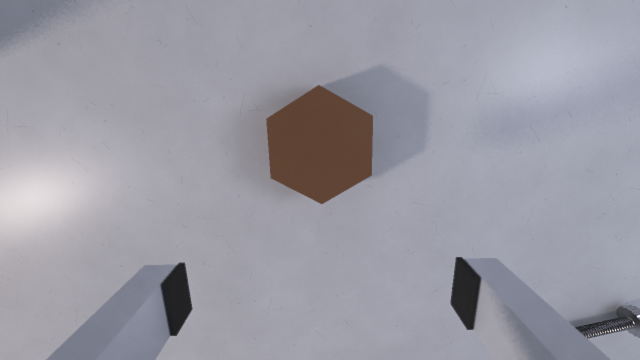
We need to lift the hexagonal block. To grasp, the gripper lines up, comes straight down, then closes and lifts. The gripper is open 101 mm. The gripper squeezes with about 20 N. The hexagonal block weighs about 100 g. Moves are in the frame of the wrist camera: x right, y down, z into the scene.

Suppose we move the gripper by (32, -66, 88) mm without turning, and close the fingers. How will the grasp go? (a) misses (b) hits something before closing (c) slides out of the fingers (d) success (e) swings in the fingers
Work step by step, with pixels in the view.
Open fingertips: (294, 142) and (441, 139)
Their height above the table: 13 mm
Way in: a finger hits the hexagonal block at (288, 130).
Answer: b

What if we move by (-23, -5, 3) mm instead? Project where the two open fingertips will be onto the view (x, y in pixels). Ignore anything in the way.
(134, 270) and (391, 265)

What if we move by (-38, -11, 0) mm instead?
(91, 256) and (354, 250)

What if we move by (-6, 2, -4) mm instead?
(169, 295) and (440, 289)
